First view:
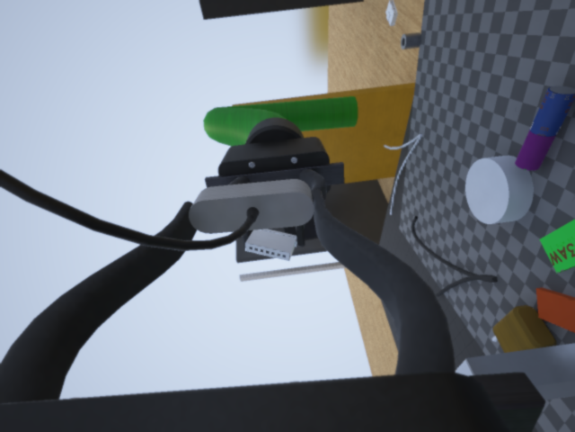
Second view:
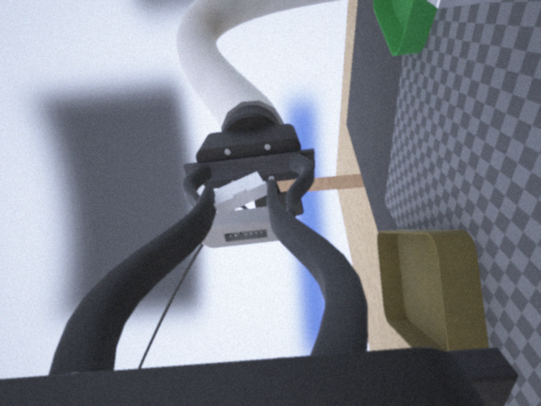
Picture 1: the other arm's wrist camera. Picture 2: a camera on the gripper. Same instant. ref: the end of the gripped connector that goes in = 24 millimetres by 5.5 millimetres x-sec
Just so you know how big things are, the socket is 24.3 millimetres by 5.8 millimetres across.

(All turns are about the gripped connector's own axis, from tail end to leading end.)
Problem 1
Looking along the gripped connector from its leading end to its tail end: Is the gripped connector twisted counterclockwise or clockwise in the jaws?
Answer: clockwise
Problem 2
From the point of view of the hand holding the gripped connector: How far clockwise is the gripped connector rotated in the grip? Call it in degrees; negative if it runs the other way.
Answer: -13.1
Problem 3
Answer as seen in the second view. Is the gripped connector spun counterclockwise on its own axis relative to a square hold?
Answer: yes
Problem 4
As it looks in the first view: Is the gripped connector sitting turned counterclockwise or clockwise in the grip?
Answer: clockwise
